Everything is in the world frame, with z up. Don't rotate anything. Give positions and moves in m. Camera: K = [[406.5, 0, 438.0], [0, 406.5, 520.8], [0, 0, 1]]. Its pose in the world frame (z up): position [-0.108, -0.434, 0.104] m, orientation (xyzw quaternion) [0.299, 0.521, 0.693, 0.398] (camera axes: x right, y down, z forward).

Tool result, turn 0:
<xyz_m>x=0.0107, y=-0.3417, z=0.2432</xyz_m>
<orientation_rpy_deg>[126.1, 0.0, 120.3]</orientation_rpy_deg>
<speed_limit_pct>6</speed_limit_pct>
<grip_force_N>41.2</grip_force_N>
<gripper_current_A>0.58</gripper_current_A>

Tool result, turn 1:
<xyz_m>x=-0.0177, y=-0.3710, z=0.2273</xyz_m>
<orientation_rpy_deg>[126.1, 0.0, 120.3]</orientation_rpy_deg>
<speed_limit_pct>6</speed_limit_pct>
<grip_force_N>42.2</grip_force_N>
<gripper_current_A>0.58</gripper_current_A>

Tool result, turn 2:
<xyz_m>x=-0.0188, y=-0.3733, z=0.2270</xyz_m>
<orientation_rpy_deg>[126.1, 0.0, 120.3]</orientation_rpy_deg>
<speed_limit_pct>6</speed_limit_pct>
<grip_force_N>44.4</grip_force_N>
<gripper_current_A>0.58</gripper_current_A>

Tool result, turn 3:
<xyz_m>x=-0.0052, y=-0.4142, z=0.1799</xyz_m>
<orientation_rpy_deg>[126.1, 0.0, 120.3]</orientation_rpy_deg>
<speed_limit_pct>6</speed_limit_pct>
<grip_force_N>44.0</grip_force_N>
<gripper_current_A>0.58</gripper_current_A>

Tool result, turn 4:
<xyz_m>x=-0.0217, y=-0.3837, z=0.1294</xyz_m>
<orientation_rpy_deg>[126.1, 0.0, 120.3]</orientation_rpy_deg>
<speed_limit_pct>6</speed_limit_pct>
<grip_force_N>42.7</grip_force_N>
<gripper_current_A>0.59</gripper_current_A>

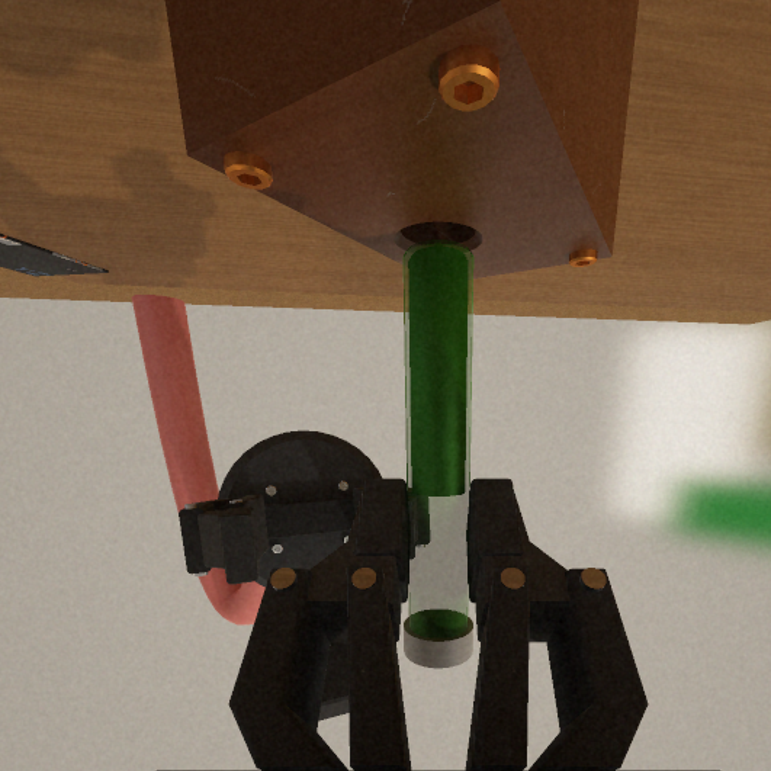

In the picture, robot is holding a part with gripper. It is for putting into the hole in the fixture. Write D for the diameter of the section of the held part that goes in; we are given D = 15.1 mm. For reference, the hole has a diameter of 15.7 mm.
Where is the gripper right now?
x=-0.0217, y=-0.3837, z=0.1294

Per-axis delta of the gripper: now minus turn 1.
x=-0.0040, y=-0.0127, z=-0.0979

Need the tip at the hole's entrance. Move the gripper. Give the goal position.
x=-0.0216, y=-0.3837, z=0.1269
